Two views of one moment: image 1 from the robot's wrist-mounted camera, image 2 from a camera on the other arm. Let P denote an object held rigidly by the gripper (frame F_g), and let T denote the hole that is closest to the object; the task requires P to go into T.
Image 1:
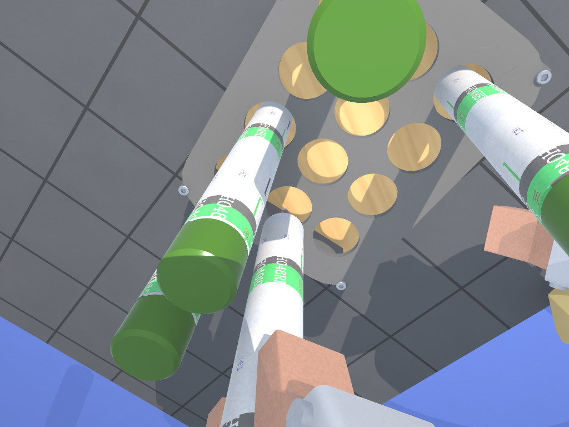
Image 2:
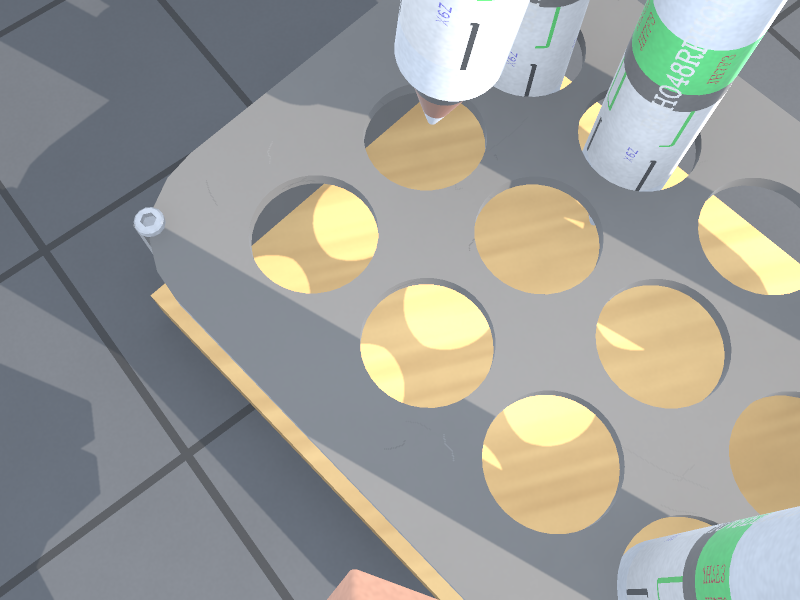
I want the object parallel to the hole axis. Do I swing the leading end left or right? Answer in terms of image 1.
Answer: right

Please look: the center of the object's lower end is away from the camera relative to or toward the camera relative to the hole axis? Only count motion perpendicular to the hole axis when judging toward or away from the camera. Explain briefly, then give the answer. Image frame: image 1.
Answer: Image 1: leading end at [285, 210], hole at [288, 207]
Image 2: leading end at [432, 120], hole at [425, 135]
Let g be the gap along the axis, d the offset away from image 1's camera, and s the offset to the right in image 1
s ≈ -1.0 mm
In image 1 it looks 1.2 mm out along the axis: 0.48 g + 0.88 d = 1.2
In image 2 it looks 1.0 mm across the axis (right is positive): -0.95 d - 0.32 s = 1.0
Solving: g = 3.8 mm, d = -0.7 mm
Answer: toward

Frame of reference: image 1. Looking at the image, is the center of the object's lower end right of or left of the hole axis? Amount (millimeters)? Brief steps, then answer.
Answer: Leading end at [285, 210], hole at [288, 207]
Gap along the axis ≈ 3.7 mm
Pushed straight in, it lands at [286, 206]
Its miss has a component of 2.2 px left
Scale that way ≈ 2.28 px/mm
Offset = 2.2 / 2.28 = 1.0 mm
Answer: left, 1.0 mm

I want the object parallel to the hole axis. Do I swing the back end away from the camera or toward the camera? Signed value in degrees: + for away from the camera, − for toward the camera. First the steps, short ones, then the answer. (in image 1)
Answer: If it were straight, the object would be seen about 29° from end-on
It's seen about 24° from end-on
Its back end leans 29 - 24 = 5° toward the camera, so its leading end points away from the camera
Answer: 5

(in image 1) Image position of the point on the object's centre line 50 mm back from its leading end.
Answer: [278, 272]

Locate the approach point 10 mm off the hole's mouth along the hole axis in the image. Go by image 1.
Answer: [285, 219]

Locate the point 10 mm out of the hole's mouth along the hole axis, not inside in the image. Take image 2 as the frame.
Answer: [427, 101]

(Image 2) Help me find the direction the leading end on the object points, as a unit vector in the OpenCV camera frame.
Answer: [-0.08, 0.26, 0.96]

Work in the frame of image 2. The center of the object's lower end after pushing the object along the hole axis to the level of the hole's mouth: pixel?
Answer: [431, 132]
